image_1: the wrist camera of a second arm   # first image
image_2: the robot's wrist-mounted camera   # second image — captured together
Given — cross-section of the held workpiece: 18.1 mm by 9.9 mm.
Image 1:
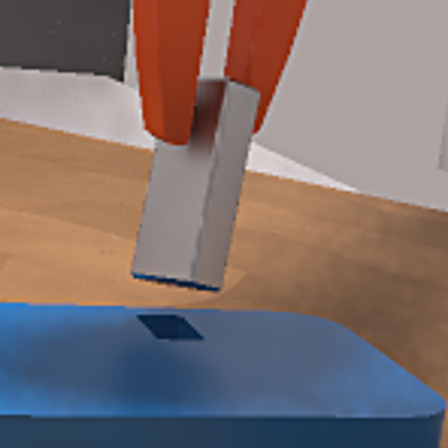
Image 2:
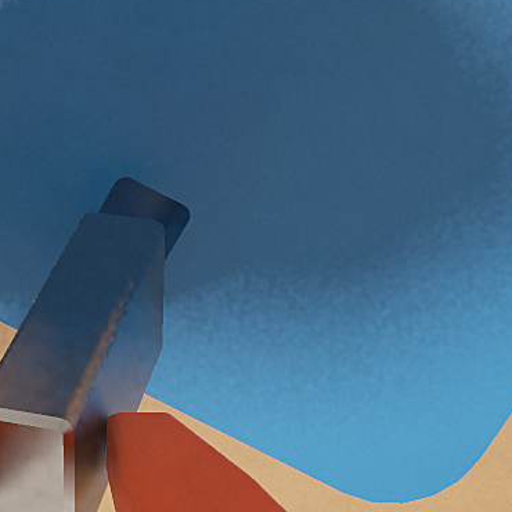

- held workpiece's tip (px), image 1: [174, 285]
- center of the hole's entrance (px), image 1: [170, 327]
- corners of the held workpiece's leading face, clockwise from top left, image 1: [132, 277], [189, 285], [218, 292], [160, 284]
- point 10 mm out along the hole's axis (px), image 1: [175, 278]
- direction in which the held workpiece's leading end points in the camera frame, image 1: [-0.19, 0.98, -0.07]
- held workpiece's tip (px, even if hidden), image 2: [123, 281]
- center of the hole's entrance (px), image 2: [121, 254]
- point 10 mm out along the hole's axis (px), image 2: [124, 285]
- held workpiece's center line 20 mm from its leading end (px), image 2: [79, 373]
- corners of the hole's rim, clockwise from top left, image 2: [120, 172], [194, 210], [122, 333], [49, 296]
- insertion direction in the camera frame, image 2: [0.06, -0.28, 0.96]
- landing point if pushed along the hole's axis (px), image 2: [121, 254]
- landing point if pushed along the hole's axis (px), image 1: [170, 327]
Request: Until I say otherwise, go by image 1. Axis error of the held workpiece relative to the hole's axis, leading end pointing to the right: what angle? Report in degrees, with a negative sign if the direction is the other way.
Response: -5
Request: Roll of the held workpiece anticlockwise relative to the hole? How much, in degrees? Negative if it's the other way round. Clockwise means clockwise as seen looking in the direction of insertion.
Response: +27
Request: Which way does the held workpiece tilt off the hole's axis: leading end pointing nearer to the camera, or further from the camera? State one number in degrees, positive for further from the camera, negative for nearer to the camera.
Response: -16
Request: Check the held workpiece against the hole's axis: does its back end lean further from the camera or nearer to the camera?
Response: further
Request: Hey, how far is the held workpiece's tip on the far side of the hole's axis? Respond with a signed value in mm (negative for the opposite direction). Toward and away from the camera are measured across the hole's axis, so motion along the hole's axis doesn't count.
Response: 0.0
